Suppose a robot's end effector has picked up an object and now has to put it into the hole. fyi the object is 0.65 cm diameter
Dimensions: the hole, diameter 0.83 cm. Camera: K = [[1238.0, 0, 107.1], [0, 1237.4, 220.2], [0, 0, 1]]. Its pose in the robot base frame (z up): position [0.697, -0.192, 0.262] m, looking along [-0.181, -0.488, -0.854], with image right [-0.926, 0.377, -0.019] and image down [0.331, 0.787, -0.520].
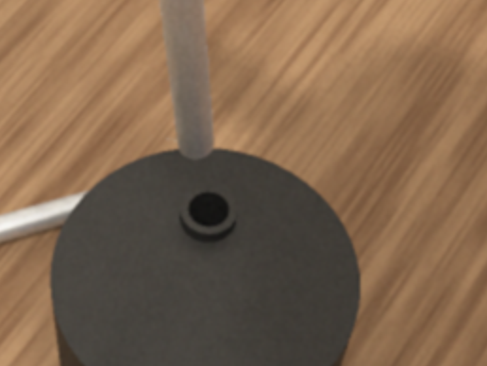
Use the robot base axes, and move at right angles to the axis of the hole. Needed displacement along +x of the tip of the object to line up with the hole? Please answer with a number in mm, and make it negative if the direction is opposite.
-5.4

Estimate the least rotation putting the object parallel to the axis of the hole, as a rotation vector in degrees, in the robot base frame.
[3, -7, 0]

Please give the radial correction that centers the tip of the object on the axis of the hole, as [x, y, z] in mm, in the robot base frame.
[-5.4, -2.6, 0.0]

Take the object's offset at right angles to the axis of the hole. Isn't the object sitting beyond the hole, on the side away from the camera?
No

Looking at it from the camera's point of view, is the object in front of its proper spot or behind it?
front

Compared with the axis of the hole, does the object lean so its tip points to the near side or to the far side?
Far side

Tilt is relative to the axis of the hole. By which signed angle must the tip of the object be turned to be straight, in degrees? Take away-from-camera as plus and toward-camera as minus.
-6°

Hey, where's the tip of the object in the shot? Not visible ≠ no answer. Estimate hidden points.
(195, 143)

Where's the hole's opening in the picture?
(208, 209)

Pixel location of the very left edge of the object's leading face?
(177, 142)

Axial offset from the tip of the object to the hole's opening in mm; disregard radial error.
29.6 mm

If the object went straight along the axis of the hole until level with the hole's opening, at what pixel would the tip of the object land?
(189, 228)
